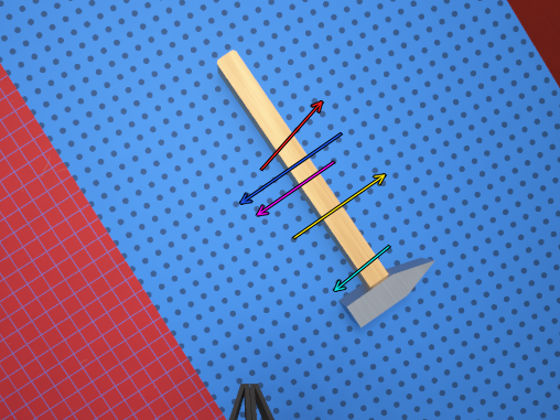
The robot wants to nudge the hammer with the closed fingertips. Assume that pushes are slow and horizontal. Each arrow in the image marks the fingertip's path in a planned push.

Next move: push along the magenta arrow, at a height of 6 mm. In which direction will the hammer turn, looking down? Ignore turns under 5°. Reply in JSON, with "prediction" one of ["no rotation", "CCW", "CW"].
{"prediction": "CCW"}
